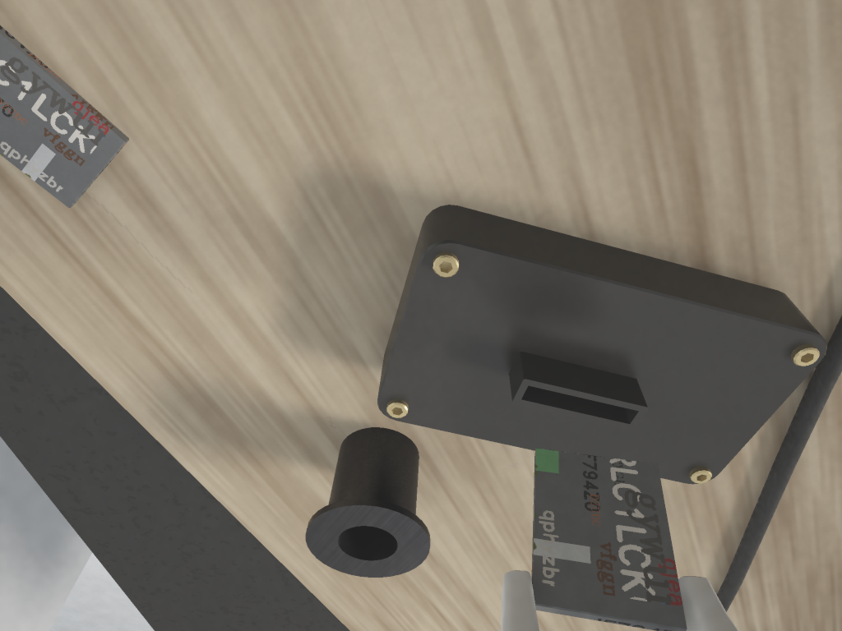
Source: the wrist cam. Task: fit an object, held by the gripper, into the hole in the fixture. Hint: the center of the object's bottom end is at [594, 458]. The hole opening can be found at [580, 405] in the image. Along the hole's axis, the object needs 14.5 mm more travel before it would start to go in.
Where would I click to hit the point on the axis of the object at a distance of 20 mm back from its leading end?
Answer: [601, 550]

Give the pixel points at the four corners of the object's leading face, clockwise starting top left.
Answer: [535, 447], [657, 463], [655, 469], [534, 453]

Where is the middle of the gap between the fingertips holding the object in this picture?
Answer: [601, 583]

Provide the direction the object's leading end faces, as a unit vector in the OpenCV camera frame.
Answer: [0.17, -0.63, 0.76]

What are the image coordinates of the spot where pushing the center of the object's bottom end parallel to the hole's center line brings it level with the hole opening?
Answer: [581, 408]

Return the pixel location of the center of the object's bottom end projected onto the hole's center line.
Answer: [593, 455]

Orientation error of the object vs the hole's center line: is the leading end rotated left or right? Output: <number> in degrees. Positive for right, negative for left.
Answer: 8

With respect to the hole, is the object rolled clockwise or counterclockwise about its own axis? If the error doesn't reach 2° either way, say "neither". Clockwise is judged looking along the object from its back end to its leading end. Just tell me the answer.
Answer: counterclockwise

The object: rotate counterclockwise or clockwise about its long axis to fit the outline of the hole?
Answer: clockwise

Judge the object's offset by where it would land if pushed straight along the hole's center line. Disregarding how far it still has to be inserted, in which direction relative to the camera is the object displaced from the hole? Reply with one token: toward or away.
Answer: away

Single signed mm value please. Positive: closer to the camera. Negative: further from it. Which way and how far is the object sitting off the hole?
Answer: -1

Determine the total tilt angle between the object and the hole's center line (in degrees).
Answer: 8
